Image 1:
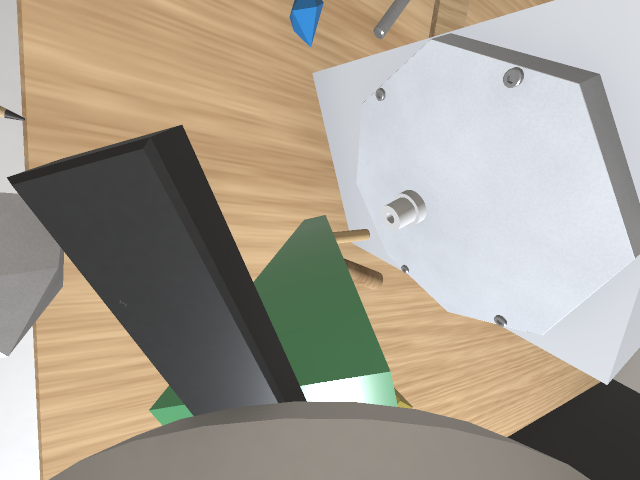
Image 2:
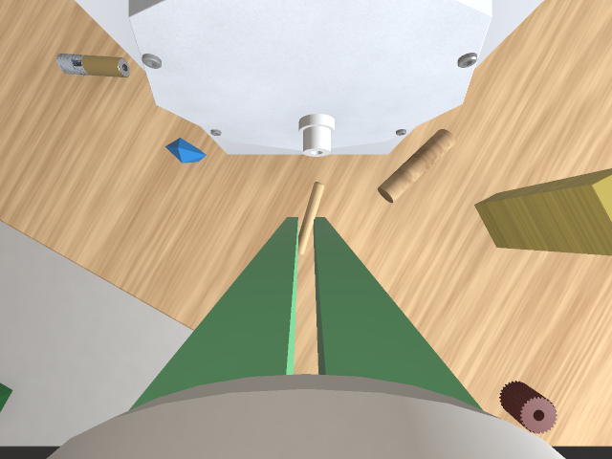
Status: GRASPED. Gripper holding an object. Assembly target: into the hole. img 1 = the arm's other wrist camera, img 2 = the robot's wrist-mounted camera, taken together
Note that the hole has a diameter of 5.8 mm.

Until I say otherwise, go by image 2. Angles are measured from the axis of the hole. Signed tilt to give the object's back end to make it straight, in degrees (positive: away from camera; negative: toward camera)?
-11°
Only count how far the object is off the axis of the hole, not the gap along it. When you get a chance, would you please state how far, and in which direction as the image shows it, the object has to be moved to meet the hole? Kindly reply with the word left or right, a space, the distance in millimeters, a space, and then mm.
left 2 mm
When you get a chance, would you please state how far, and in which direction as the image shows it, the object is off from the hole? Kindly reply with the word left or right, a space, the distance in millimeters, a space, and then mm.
right 2 mm
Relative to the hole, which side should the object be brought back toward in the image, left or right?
Left
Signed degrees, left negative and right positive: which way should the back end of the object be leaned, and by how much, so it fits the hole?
+17°
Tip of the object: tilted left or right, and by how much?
Right by 17°
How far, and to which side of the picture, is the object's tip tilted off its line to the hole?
17° to the right
